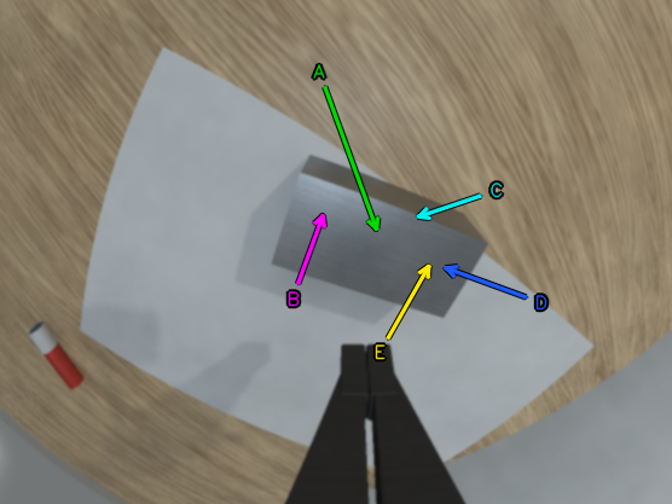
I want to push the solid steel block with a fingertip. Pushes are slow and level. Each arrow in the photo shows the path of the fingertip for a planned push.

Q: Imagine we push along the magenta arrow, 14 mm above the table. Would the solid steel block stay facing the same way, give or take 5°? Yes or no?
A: No
